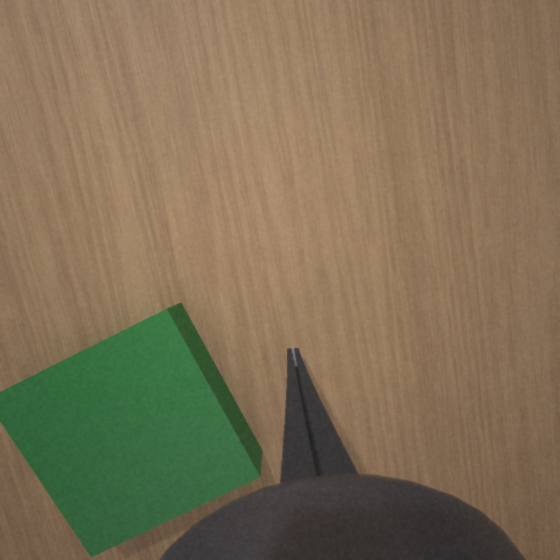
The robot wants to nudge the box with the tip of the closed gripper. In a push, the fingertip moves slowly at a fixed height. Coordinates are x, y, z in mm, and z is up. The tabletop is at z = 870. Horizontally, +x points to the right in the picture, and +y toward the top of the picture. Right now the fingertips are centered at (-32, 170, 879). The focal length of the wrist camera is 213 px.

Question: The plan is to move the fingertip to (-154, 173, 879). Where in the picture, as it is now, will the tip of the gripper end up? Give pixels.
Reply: (119, 349)

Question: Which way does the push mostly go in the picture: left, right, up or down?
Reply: left

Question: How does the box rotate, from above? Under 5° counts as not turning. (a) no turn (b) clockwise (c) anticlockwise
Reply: c

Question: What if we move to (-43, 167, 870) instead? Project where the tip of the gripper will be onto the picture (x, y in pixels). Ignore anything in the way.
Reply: (276, 351)
